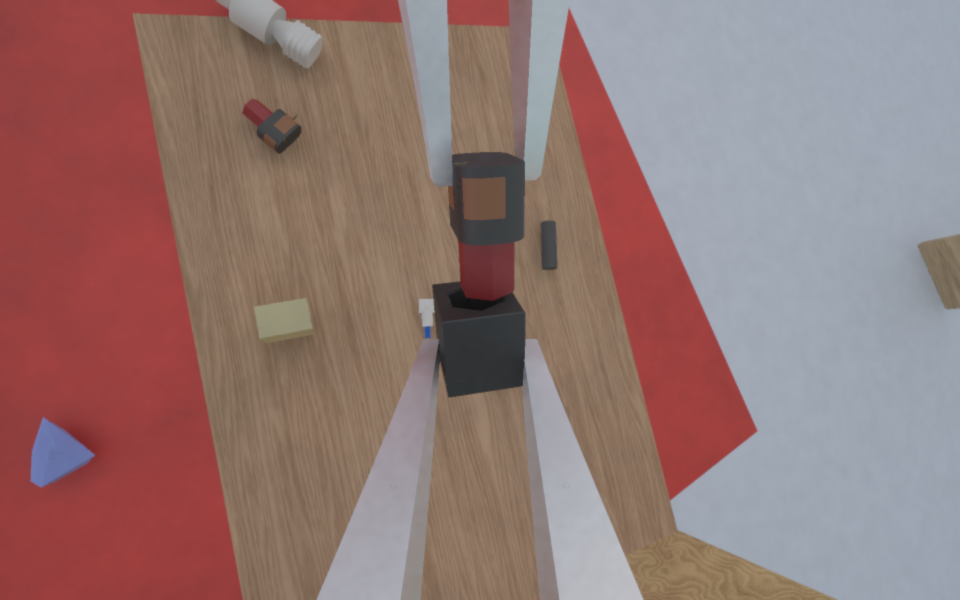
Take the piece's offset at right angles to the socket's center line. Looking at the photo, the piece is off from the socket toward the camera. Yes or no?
No
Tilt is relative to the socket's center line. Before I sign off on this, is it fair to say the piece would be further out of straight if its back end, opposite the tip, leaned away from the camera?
Yes
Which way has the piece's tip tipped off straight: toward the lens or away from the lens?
Toward the lens, by 2°.
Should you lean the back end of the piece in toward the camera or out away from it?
toward
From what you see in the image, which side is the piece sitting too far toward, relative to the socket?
The right
